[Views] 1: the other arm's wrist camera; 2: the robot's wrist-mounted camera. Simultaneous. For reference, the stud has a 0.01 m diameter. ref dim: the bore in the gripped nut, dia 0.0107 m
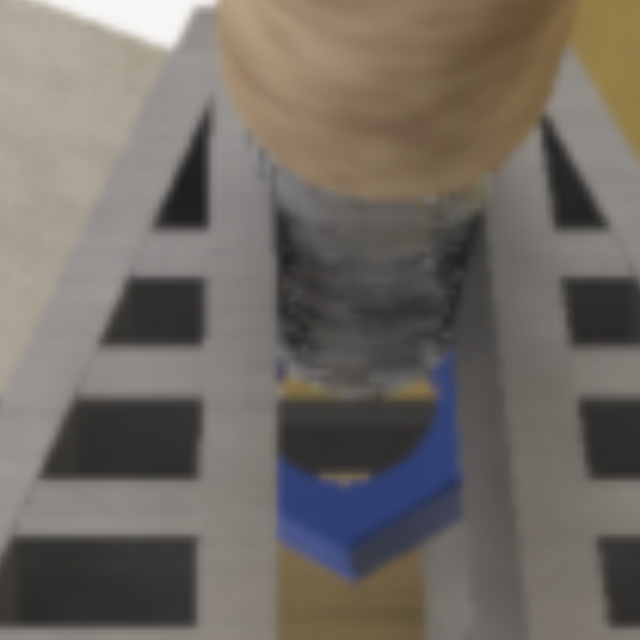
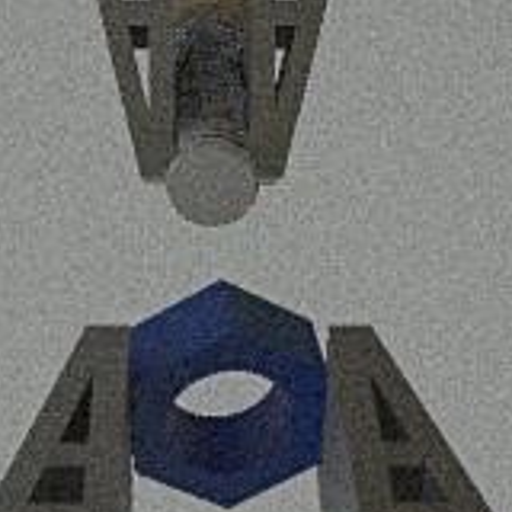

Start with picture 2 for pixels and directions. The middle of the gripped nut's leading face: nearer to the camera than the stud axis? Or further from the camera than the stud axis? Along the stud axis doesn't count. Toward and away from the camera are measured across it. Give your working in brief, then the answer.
Picture 2: leading end at (219, 367), stud at (212, 188)
Picture 1: leading end at (344, 390), stud at (358, 298)
Let g be the gap along the axis, d the offset away from picture 2's camera, and s the offset to the right in picture 2
s ≈ 0.0 mm
In picture 2 it looks 15.7 mm out along the axis: 0.49 g + 0.87 d = 15.7
In picture 1 it looks 5.2 mm out along the axis: 0.27 g - 0.96 d - 0.07 s = 5.2
Solving: g = 27.8 mm, d = 2.4 mm
Final answer: Further
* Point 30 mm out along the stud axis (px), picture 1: (342, 439)
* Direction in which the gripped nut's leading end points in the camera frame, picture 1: [-0.09, -0.37, -0.93]
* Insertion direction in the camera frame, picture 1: [0.00, -0.32, -0.95]
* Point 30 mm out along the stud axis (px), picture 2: (219, 362)
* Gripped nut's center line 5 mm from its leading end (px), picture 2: (225, 400)
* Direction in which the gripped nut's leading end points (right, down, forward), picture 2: [-0.11, -0.57, 0.81]
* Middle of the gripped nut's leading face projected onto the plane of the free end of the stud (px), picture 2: (212, 207)
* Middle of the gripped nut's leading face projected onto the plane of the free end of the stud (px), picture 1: (360, 251)
